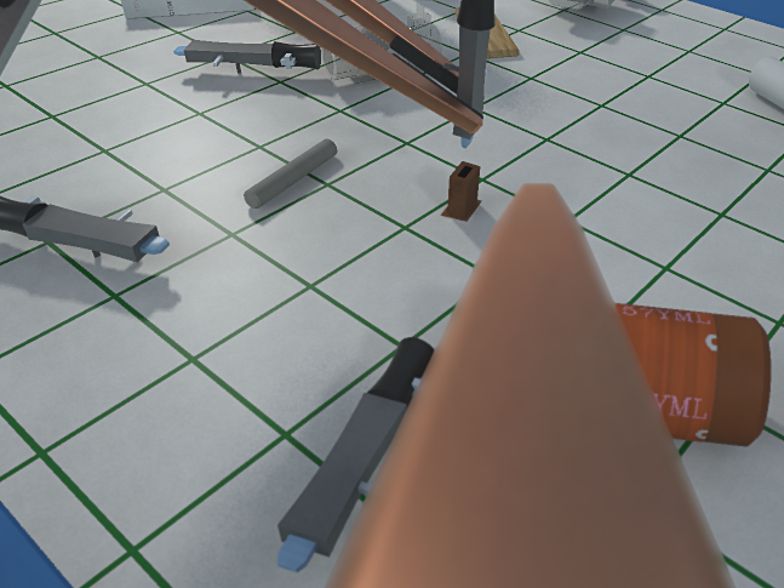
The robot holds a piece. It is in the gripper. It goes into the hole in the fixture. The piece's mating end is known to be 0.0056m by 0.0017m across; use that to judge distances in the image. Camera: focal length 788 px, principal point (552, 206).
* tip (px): (466, 145)
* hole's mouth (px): (465, 171)
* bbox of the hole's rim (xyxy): [457, 165, 472, 177]
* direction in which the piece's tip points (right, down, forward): [-0.13, 0.80, 0.59]
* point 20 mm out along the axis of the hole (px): (469, 115)
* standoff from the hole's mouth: 10 mm
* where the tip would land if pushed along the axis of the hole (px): (464, 171)
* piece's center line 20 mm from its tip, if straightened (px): (471, 86)
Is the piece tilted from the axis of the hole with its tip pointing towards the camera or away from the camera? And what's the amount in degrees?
0.2° towards
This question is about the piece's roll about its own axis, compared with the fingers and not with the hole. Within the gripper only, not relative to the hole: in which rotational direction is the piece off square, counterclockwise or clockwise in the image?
Clockwise
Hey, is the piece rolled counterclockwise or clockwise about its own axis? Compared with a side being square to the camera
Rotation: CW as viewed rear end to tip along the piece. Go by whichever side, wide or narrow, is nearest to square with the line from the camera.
clockwise
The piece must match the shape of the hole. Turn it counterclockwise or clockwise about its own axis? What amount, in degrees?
Can't tell exactly from this view: probably between 18.0° clockwise and 10.0° counterclockwise. A closer look or another angle would help.
